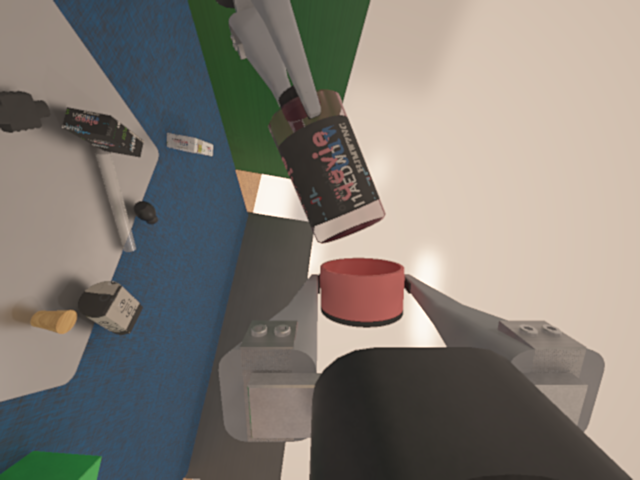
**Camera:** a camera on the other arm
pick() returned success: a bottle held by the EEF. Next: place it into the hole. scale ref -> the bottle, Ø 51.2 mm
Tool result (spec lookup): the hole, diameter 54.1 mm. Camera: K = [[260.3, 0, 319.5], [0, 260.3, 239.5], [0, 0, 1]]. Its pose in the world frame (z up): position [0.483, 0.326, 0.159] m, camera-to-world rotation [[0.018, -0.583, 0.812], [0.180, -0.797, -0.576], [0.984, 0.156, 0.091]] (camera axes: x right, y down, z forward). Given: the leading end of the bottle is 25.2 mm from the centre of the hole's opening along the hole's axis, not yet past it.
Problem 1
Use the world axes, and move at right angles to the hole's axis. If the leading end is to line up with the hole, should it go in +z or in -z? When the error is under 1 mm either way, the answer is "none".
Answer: +z
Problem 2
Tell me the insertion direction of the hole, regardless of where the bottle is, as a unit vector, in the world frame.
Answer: [-0.48, -0.86, 0.18]
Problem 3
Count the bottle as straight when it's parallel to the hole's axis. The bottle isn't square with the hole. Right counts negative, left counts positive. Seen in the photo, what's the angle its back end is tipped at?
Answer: 22°
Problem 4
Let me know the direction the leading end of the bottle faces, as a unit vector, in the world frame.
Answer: [-0.45, -0.71, 0.53]
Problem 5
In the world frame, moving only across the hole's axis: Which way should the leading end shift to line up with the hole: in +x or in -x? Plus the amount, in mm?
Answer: Unclear from this view: probably between 8.0 mm -x and 6.0 mm +x. A closer look or another angle would help.
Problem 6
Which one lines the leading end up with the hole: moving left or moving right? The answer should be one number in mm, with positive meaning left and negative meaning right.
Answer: -6.6
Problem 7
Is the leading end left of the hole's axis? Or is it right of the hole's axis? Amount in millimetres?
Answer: 6.6 mm left
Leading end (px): (351, 230)
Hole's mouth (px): (361, 265)
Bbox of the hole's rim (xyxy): [323, 258, 400, 275]
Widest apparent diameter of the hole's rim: 78 px
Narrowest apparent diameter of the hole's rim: 17 px
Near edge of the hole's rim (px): (361, 275)
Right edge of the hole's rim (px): (400, 266)
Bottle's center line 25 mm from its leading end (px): (338, 196)
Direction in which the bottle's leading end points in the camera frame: [0.39, 0.92, 0.09]
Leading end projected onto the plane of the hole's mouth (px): (351, 265)
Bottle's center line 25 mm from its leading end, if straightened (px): (351, 194)
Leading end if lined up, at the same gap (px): (361, 230)
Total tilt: 22°
